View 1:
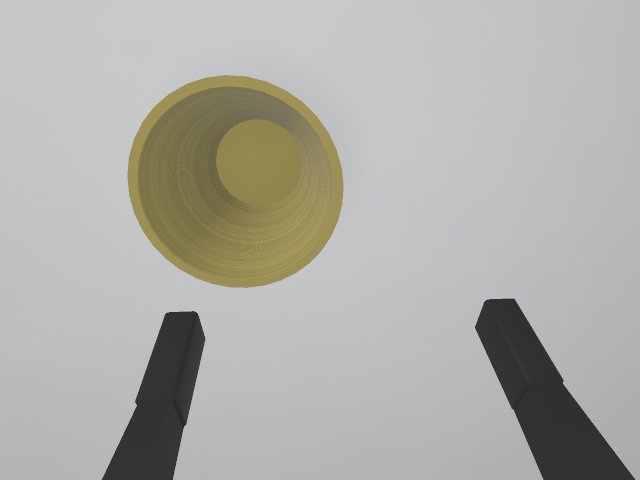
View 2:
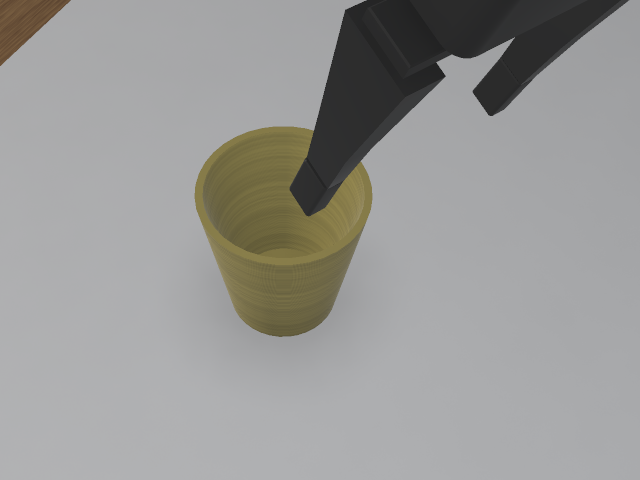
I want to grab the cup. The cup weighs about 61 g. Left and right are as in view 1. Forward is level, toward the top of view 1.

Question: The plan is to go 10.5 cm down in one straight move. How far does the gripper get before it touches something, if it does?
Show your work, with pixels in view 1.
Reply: Path of the gripper's tip: [342, 319] to [323, 224]
Height above the table: 12.1 cm to 1.6 cm
After 3.7 cm, a finger hits the cup at [226, 285].
Answer: About 3.7 cm
